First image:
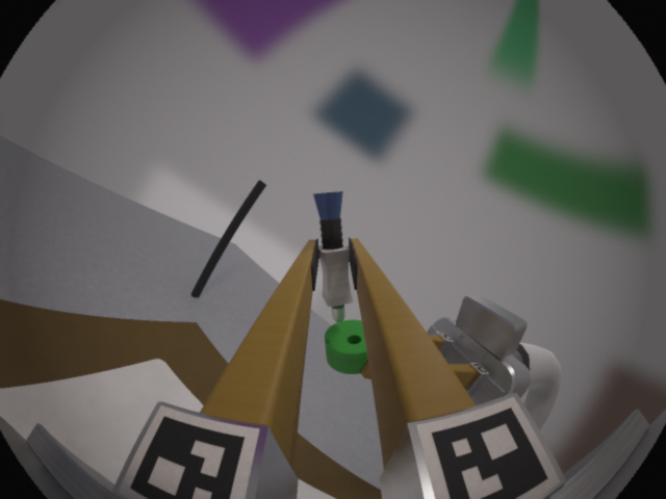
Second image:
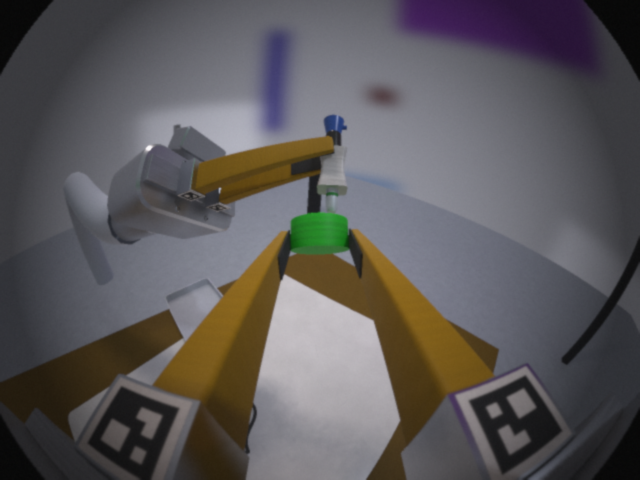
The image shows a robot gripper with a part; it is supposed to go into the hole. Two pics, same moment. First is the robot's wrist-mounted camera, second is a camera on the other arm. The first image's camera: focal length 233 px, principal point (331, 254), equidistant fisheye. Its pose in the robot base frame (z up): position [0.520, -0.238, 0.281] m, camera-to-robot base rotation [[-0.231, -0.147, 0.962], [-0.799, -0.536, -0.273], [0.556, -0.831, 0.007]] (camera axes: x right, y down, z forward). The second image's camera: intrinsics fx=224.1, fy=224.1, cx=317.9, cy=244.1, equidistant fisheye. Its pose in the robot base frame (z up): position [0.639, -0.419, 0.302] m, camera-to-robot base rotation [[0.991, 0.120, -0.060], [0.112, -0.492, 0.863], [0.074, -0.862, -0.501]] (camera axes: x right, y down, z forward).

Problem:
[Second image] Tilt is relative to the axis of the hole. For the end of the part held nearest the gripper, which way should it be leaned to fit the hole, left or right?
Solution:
left

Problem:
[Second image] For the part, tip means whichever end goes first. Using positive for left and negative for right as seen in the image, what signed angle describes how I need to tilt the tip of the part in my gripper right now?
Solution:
-4°

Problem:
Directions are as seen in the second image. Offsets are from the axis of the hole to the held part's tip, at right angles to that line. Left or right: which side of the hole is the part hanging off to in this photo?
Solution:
right

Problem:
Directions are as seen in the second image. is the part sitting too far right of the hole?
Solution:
yes

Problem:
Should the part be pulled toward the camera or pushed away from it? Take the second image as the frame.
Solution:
pulled

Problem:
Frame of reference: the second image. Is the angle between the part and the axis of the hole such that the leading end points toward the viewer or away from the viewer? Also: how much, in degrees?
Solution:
toward, 1°

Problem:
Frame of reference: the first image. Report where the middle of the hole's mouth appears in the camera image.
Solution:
(353, 339)

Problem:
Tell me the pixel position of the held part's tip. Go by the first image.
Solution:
(339, 320)

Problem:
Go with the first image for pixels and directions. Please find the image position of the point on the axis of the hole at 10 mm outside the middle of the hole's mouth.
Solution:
(353, 324)

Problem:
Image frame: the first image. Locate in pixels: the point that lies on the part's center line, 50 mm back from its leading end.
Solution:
(331, 232)

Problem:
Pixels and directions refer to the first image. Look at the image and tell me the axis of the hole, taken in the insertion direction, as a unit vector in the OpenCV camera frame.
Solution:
[0.05, 0.95, 0.32]

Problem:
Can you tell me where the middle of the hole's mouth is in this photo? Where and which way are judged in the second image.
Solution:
(312, 221)

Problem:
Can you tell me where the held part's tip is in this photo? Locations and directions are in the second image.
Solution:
(331, 212)

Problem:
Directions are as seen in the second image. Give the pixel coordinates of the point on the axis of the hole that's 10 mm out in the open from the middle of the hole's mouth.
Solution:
(311, 205)

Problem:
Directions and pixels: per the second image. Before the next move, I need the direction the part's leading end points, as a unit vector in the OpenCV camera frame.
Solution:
[-0.05, 0.98, -0.19]

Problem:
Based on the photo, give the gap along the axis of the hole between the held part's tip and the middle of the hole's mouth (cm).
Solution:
0.7 cm

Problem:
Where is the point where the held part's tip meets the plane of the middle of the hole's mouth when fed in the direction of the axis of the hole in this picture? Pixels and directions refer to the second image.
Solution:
(332, 223)

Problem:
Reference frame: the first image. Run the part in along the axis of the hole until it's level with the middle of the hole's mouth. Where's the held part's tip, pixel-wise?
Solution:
(339, 329)

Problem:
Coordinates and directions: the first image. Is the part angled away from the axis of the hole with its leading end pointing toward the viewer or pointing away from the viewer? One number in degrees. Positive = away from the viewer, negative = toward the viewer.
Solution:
-4
